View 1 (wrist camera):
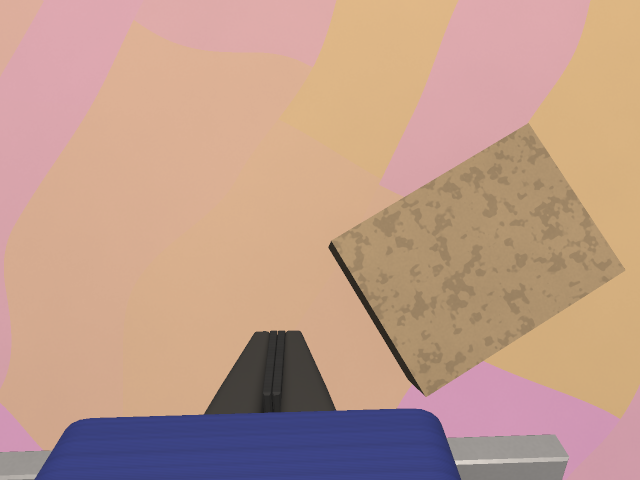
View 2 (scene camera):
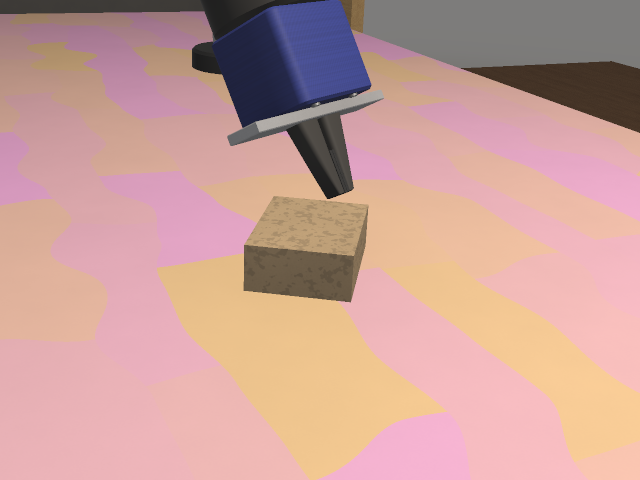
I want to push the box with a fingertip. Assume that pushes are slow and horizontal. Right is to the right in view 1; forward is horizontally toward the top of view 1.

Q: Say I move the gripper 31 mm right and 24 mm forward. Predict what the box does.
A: It slides, and turns clockwise by about 10° (seen from above).

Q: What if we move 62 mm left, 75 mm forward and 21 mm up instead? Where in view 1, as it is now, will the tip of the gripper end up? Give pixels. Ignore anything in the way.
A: (39, 64)

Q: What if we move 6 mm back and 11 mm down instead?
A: (281, 360)
